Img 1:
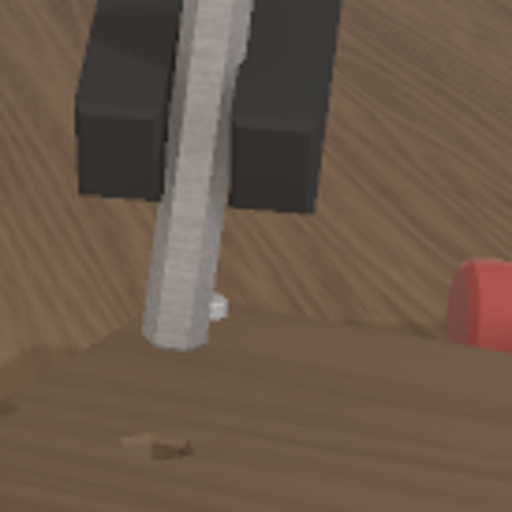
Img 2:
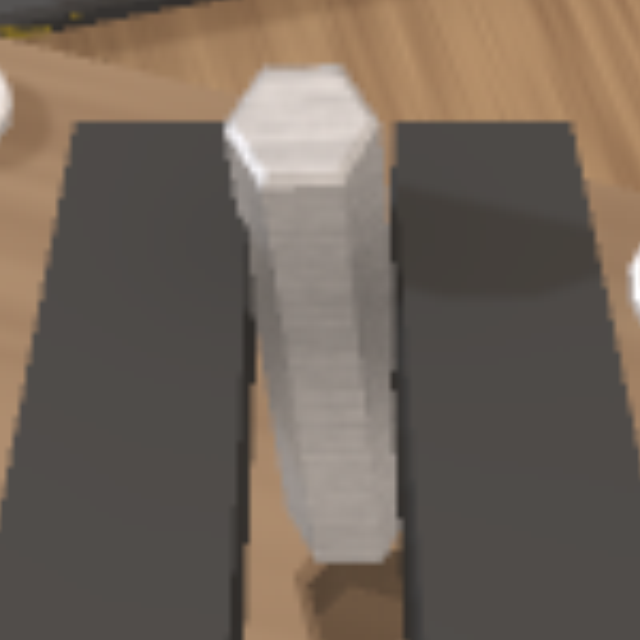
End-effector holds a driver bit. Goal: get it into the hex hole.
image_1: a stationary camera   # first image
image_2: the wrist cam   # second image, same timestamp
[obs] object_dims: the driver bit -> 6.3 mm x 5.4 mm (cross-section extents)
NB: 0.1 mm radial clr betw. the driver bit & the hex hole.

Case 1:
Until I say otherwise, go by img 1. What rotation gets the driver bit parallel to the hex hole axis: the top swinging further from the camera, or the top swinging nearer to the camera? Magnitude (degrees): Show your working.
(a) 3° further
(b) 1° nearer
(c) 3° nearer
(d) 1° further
Bottom at [173, 342]
30 mm back along its center line: [213, 38]
If it were straight, that would be at [196, 33]
The difference has a component of 2.7 px nearer to the camera
At about 1.81 px/mm, that's 2.7 / 1.81 = 1.5 mm
Its top leans asin(1.5 / 30) = 3° that way, so its bottom points further from the camera
=> a
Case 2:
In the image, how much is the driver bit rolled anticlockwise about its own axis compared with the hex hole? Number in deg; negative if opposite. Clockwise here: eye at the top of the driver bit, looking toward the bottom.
15
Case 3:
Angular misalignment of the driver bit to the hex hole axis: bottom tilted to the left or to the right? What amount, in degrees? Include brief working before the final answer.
Bottom at [173, 342]
30 mm back along its center line: [213, 38]
If it were straight, that would be at [196, 33]
The difference has a component of 17.1 px to the right
At about 10.8 px/mm, that's 17.1 / 10.8 = 1.6 mm
Its top leans asin(1.6 / 30) = 3° that way, so its bottom points to the left
=> Left, 3°
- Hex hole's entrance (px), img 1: [156, 446]
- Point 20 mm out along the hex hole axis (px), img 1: [170, 249]
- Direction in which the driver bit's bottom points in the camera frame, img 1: [-0.11, 0.94, 0.34]
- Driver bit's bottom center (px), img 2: [349, 510]
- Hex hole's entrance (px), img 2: [366, 595]
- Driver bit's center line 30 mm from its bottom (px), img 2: [310, 192]
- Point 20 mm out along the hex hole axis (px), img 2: [370, 437]
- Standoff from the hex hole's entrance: 10.9 mm
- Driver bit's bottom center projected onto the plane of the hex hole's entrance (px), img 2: [349, 591]
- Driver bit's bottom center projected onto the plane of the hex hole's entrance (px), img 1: [165, 448]
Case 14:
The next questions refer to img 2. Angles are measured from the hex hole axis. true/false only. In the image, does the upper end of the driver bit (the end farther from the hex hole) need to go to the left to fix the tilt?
false
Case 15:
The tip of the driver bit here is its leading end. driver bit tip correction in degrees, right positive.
-3
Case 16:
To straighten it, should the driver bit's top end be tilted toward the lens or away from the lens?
Toward the lens, 2 degrees.
